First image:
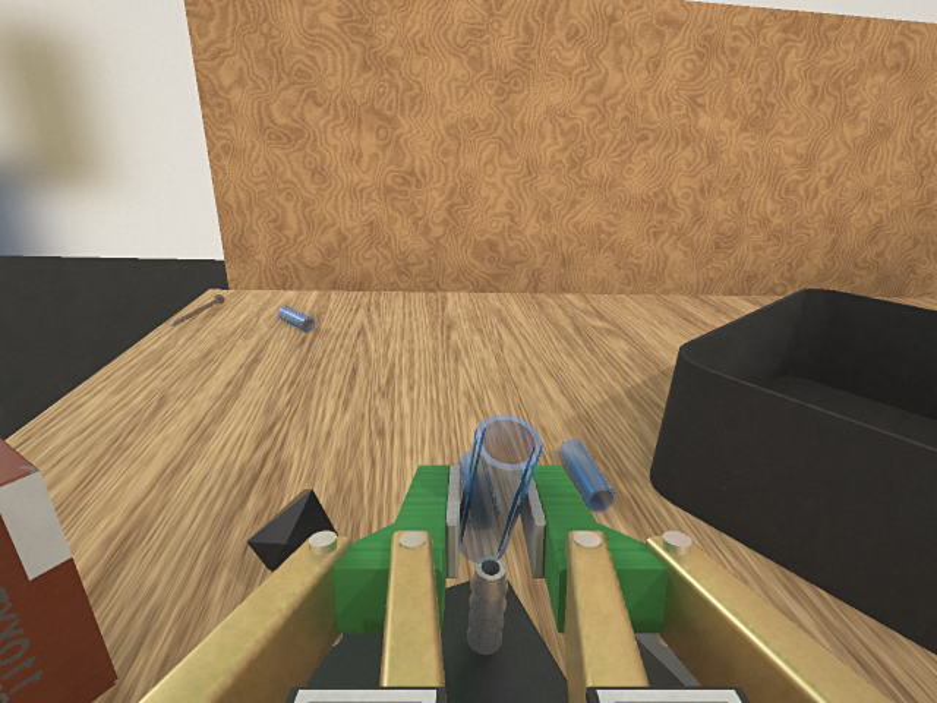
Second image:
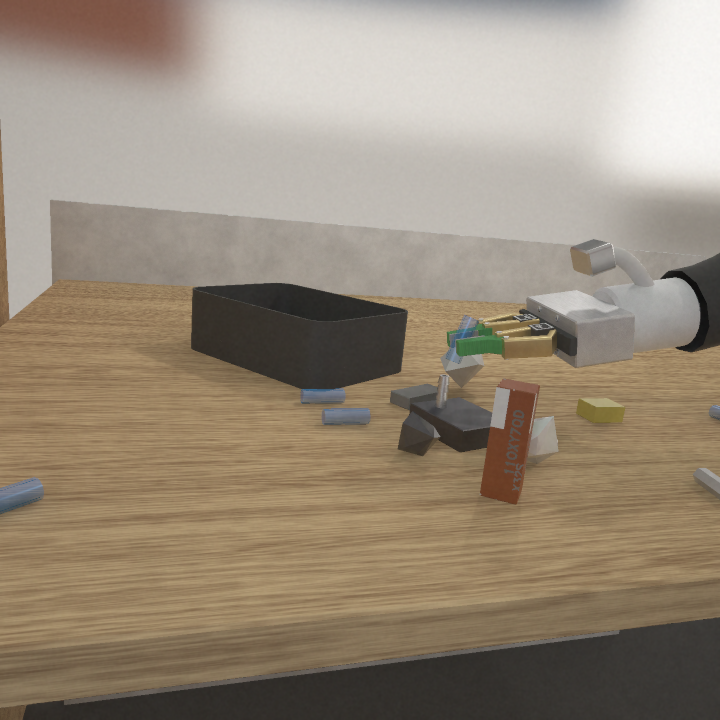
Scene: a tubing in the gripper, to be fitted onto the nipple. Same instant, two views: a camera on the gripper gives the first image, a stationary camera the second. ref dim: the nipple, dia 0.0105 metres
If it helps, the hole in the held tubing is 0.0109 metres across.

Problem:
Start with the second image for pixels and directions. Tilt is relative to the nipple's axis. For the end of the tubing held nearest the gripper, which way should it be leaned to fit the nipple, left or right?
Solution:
left
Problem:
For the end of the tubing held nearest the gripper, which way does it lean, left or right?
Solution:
right
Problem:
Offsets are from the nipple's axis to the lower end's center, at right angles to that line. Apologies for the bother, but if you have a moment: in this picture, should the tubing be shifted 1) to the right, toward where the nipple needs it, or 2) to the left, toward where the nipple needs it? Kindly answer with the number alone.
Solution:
2
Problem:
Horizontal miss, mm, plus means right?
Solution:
4.9 mm
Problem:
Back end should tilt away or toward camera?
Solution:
toward
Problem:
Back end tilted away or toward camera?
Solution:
away
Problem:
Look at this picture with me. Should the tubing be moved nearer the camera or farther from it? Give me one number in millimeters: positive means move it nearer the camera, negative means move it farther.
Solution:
-1.9 mm
